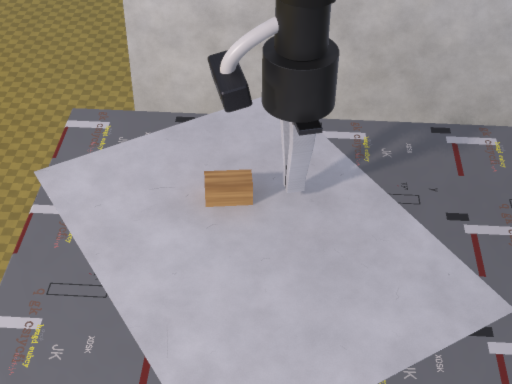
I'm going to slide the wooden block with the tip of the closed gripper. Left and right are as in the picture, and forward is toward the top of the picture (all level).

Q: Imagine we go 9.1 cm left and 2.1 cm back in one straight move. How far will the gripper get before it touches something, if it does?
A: About 3.4 cm
